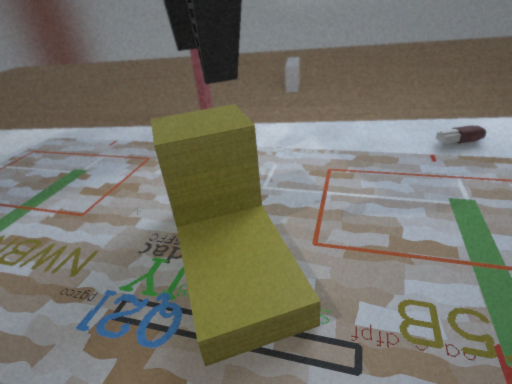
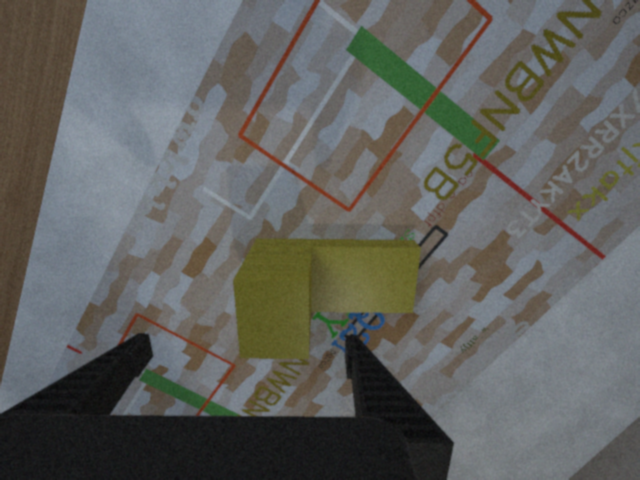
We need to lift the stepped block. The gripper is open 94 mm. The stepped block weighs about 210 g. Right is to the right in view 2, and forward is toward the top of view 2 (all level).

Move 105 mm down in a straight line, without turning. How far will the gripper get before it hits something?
About 84 mm
